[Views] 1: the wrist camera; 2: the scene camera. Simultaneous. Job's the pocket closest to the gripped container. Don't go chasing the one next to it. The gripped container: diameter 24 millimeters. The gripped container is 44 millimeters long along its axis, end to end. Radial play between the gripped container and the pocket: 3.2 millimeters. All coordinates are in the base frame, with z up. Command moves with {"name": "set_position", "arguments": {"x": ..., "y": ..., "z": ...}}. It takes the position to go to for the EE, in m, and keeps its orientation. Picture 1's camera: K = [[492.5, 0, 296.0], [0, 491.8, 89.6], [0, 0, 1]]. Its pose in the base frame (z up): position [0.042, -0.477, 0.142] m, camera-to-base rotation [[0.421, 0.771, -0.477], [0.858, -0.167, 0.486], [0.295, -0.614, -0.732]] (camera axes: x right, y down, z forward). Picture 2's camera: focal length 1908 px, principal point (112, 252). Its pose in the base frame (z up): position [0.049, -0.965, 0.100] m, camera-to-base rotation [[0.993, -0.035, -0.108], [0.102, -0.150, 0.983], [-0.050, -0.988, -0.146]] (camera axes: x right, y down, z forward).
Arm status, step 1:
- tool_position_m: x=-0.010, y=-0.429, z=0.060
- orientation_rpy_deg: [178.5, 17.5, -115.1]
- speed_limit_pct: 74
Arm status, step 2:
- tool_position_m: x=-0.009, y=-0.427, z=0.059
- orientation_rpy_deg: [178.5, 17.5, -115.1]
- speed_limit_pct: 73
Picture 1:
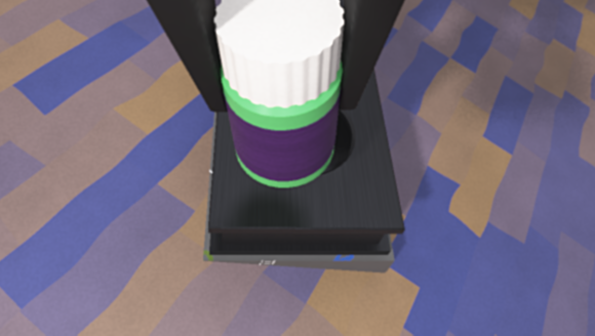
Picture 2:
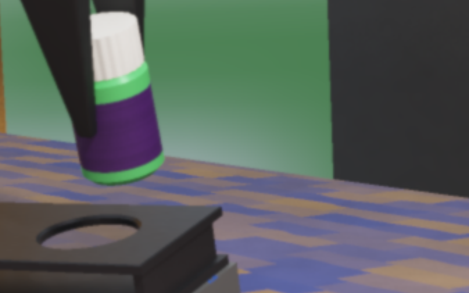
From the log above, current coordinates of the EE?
x=-0.009, y=-0.427, z=0.059
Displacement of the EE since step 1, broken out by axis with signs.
x=0.001, y=0.002, z=-0.001
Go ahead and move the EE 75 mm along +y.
{"name": "set_position", "arguments": {"x": -0.009, "y": -0.352, "z": 0.059}}
